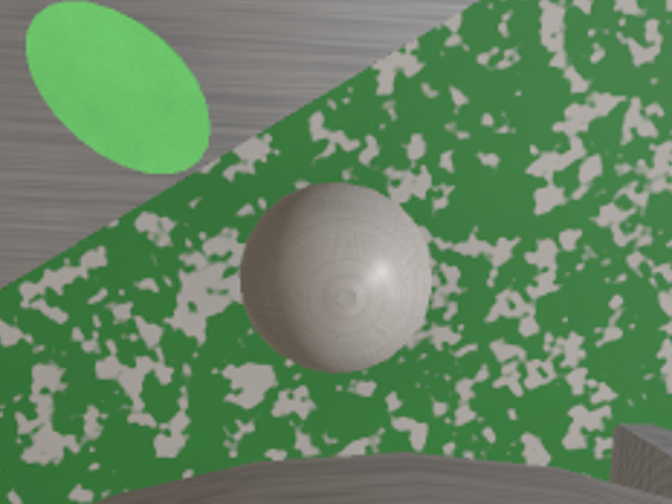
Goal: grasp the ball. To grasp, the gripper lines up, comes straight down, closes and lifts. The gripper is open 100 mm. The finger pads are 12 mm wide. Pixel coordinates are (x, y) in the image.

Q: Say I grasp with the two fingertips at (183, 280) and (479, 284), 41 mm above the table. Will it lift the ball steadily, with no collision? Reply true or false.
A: true
